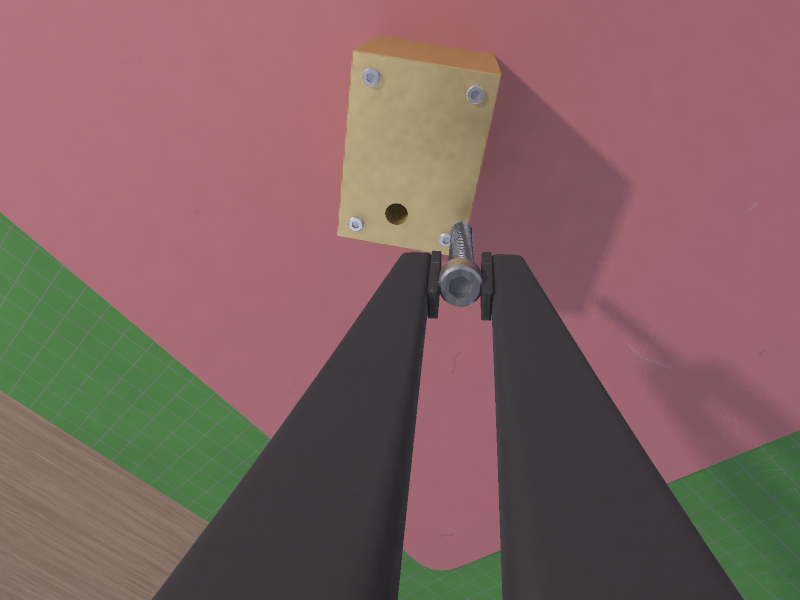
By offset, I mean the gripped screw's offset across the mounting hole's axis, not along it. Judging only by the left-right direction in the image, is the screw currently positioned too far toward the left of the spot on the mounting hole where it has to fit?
No

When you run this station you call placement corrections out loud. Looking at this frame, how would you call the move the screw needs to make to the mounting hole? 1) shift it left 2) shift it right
1

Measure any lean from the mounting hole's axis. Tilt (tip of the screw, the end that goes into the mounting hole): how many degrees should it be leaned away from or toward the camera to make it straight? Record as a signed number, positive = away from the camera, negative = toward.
-7°

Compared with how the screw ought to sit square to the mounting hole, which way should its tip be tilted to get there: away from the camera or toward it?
Toward it

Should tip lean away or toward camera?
toward
